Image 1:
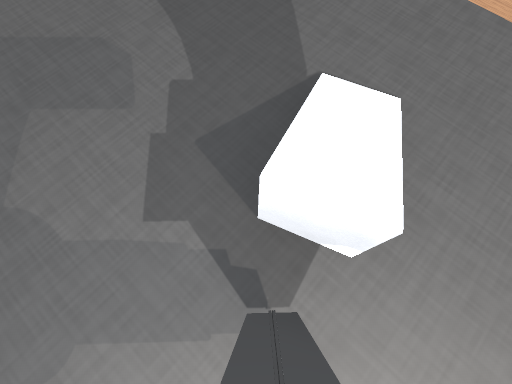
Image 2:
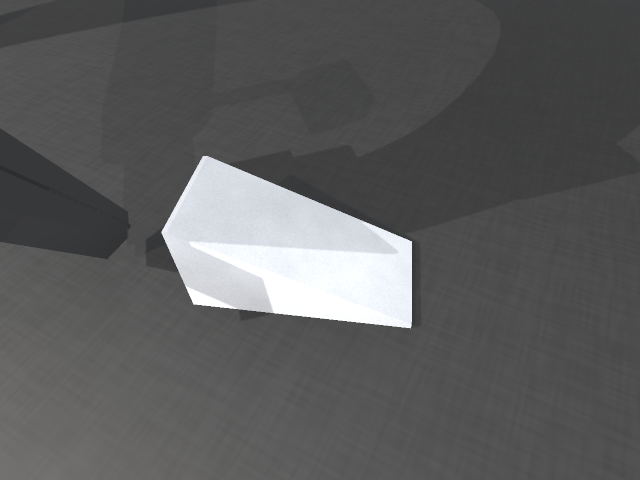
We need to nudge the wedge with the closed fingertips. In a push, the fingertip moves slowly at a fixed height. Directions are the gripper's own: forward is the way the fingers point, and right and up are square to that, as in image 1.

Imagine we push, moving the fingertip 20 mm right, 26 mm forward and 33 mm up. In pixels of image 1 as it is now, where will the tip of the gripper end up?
(314, 215)

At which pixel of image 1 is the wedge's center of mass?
(334, 162)

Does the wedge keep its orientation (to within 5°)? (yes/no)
yes
